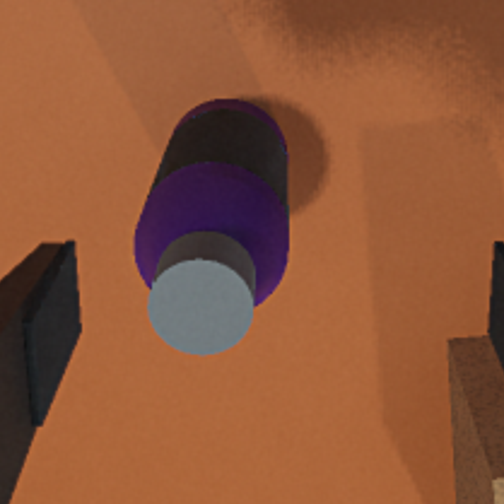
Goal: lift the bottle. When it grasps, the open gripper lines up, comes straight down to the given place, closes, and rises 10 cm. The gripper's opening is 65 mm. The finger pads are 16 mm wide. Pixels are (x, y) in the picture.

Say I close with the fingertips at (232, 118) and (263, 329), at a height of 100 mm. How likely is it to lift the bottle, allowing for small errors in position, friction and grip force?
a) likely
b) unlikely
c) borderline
c
